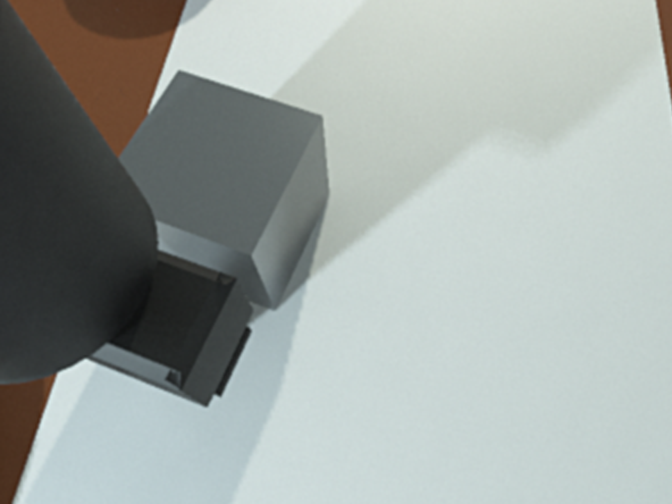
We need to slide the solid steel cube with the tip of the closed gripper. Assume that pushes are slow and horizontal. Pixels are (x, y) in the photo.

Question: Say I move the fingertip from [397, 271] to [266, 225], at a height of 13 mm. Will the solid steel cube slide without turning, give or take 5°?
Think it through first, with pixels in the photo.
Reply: In the photo, it goes mostly left.
The center of mass is at [229, 195]. Projected to the push's height, it's at [237, 215].
The push's line passes through the center of mass.
Pushing left, through the center of mass, slides it with almost no turn.
Answer: Yes
